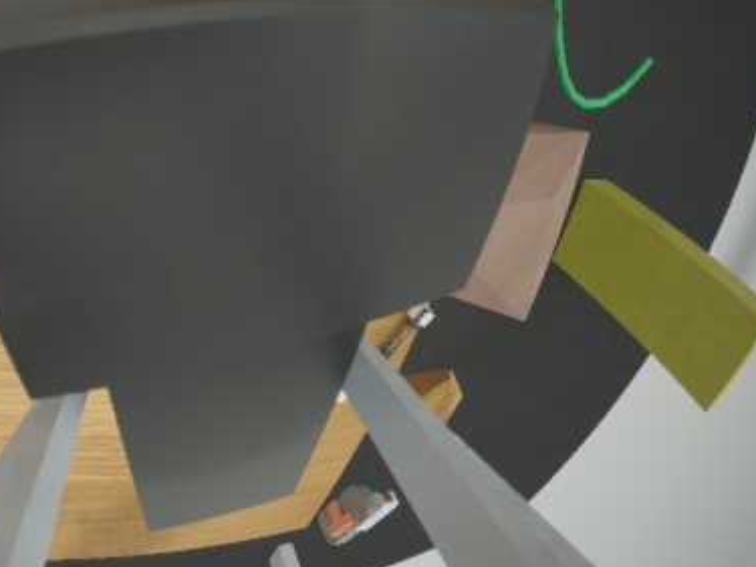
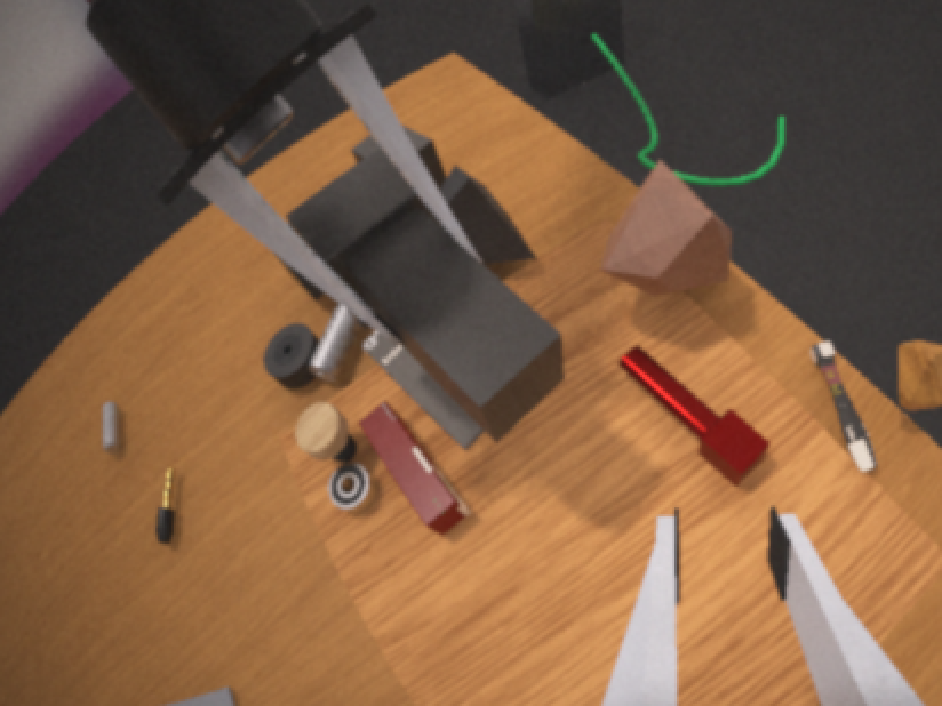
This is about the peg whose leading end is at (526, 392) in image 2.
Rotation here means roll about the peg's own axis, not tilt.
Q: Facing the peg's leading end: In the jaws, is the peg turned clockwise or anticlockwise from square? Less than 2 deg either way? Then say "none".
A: Clockwise
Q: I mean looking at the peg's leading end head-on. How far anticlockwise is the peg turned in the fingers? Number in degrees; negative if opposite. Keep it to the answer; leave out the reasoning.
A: -13
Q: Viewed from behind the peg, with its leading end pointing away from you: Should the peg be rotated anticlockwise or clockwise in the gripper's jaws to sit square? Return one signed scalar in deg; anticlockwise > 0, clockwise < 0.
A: -13
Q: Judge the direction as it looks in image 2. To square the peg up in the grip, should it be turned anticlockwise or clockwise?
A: Anticlockwise
